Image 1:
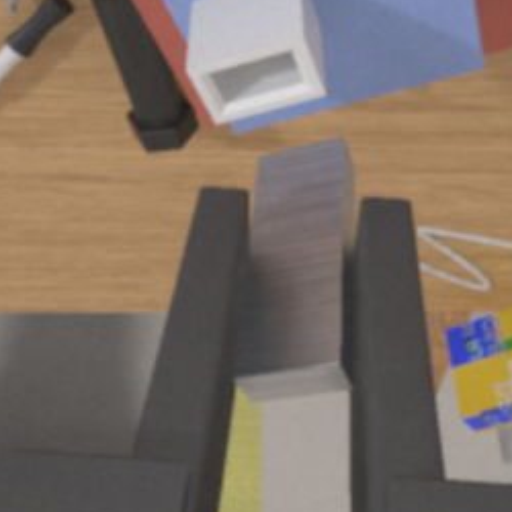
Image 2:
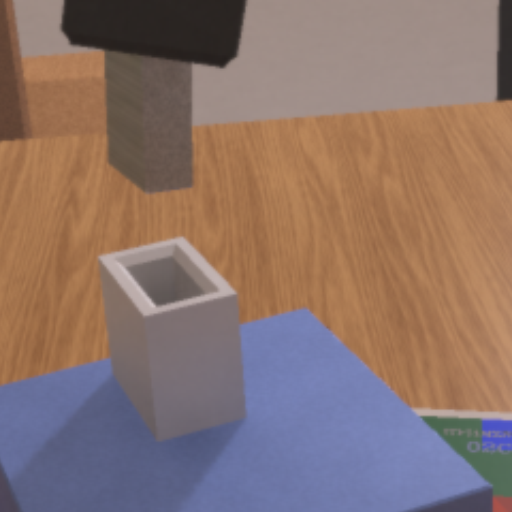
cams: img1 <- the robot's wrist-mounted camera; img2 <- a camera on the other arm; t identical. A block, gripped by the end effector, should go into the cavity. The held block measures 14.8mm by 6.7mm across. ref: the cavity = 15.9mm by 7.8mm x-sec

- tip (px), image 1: (306, 160)
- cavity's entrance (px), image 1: (257, 83)
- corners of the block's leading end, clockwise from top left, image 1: (258, 155), (343, 135), (354, 164), (273, 183)
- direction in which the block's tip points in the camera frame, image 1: [0.06, -0.75, 0.66]
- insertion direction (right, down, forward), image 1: [-0.02, -0.80, 0.60]
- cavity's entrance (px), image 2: (164, 274)
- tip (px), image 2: (149, 175)
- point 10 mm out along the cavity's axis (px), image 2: (158, 212)
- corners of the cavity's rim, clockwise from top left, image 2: (123, 259), (171, 248), (208, 289), (157, 302)
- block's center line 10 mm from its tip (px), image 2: (147, 103)
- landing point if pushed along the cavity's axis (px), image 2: (162, 300)
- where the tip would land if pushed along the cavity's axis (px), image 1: (302, 84)
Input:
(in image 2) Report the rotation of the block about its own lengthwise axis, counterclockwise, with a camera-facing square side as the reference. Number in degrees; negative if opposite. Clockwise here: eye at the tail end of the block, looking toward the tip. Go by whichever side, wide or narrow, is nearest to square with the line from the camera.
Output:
+20
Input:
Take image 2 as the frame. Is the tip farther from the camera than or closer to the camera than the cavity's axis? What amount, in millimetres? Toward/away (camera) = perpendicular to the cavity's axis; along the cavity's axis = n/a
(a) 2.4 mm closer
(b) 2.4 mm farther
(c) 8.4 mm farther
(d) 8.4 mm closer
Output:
d
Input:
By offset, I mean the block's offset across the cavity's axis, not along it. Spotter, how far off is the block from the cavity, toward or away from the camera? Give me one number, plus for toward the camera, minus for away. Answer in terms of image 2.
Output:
+8.4 mm
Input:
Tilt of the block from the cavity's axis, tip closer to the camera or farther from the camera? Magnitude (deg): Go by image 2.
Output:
5 deg closer
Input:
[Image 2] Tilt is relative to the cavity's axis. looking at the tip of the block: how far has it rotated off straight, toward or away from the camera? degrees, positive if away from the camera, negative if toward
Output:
-5°
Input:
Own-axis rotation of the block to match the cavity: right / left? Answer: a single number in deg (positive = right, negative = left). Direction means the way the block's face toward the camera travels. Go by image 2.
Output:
-2
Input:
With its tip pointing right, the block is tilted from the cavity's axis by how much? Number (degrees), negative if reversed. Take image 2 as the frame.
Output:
-4
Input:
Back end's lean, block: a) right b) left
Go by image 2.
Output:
a
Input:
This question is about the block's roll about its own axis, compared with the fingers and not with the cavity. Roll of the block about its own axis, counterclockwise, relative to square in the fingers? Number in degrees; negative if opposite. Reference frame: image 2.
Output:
+22
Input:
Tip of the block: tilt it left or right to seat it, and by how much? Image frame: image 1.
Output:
Left by 5°
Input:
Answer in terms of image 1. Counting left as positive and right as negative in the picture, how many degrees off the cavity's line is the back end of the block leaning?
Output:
5°
